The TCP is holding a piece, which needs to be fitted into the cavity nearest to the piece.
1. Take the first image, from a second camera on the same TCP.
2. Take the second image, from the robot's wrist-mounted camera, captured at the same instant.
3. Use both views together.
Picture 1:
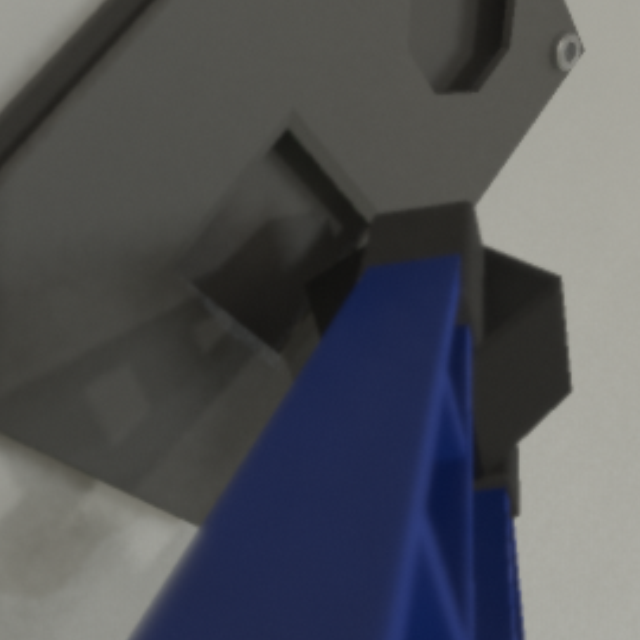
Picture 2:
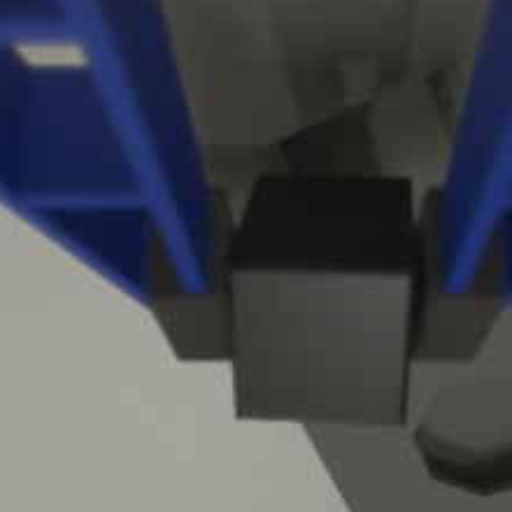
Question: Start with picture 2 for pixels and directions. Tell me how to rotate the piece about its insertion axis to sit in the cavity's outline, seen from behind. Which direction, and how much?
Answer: Counterclockwise, 24.3 degrees
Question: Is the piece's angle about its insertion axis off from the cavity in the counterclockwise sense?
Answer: No.
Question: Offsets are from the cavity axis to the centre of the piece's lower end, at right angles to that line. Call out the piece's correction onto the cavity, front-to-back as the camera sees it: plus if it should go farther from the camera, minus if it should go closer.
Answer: -3.3 mm
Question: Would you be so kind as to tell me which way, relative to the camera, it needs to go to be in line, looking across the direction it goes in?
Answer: Toward the camera
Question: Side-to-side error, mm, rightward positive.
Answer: -6.5 mm
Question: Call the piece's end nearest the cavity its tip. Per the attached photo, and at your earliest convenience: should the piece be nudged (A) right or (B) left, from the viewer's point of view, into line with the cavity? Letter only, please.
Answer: A
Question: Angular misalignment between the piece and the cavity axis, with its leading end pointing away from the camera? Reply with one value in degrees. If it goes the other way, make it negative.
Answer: 1.2
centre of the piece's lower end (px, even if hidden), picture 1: (369, 302)
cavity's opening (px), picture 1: (287, 248)
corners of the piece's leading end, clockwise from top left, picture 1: (306, 284), (403, 220), (423, 317), (336, 383)
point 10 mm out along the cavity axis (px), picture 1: (336, 271)
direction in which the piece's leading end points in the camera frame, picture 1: [-0.73, -0.31, 0.61]
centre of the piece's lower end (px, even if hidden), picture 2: (334, 245)
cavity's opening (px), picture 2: (389, 190)
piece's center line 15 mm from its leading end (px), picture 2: (326, 300)
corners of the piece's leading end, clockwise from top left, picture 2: (265, 177), (405, 181), (397, 308), (270, 304)
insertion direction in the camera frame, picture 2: [0.06, -0.60, 0.80]
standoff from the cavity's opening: 10.8 mm
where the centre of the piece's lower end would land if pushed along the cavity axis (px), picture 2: (338, 212)
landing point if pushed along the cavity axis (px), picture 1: (317, 276)
